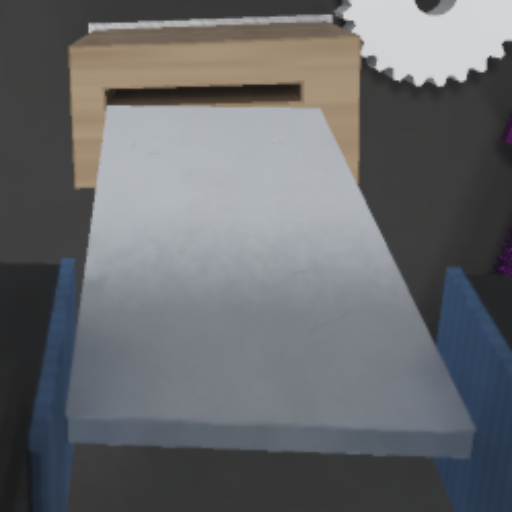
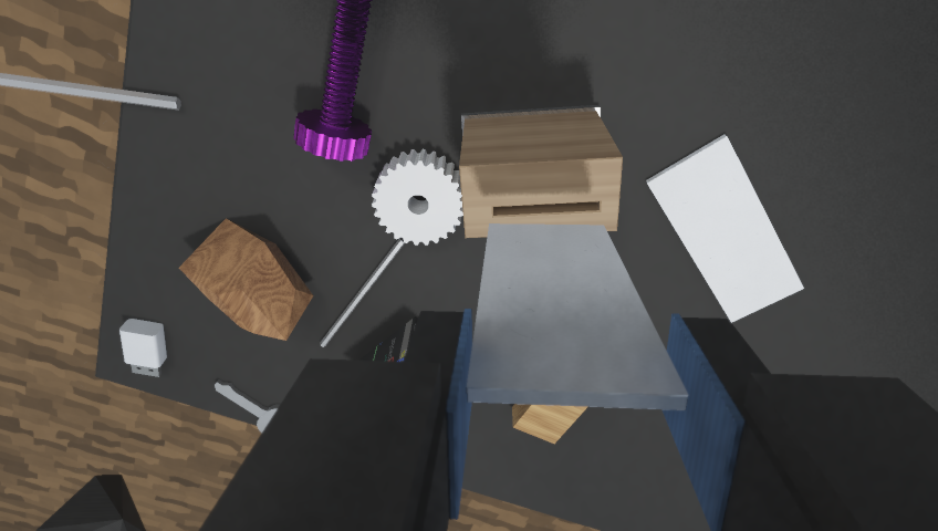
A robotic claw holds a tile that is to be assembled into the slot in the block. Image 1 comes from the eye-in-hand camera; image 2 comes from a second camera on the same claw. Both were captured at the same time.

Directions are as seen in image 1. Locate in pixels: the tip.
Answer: (212, 114)
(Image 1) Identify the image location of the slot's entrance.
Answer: (202, 95)
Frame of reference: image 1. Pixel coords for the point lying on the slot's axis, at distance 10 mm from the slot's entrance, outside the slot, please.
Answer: (202, 102)
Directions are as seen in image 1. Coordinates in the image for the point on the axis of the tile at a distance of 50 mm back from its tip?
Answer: (233, 242)
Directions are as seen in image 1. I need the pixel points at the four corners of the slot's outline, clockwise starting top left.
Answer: (104, 89), (301, 83), (301, 101), (105, 107)
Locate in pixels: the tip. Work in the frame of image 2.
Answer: (545, 228)
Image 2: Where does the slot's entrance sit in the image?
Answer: (546, 209)
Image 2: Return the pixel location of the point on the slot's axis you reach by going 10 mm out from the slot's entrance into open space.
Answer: (548, 223)
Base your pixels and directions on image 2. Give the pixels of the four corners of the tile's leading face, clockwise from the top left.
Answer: (489, 223), (603, 224), (602, 233), (489, 232)
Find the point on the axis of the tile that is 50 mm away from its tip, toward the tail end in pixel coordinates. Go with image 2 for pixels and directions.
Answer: (557, 296)
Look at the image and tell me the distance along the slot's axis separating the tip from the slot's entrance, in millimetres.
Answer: 16.1 mm
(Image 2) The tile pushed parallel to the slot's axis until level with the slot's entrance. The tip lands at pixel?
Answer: (541, 206)
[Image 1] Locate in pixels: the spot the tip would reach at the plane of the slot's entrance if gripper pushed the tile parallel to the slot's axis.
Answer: (210, 102)
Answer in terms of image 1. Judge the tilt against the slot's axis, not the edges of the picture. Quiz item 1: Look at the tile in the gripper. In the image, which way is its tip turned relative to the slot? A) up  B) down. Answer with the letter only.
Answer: A
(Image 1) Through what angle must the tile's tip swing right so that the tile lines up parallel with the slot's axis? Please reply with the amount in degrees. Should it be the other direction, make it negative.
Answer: 2.4
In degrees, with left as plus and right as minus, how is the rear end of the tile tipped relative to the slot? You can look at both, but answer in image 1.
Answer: -2.4°
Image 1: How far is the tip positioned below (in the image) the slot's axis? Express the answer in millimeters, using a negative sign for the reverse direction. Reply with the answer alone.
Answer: 1.2
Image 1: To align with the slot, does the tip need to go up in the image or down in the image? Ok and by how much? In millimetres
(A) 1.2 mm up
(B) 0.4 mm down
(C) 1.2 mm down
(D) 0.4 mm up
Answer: A
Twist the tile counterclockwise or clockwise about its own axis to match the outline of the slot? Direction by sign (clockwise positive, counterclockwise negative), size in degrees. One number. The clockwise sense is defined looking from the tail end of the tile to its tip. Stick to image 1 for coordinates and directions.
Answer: -2.9
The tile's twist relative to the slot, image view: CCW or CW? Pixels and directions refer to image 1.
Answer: CW
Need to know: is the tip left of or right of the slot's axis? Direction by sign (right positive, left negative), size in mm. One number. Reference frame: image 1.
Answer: 1.6
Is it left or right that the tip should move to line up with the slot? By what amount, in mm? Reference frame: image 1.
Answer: Left, 1.6 mm
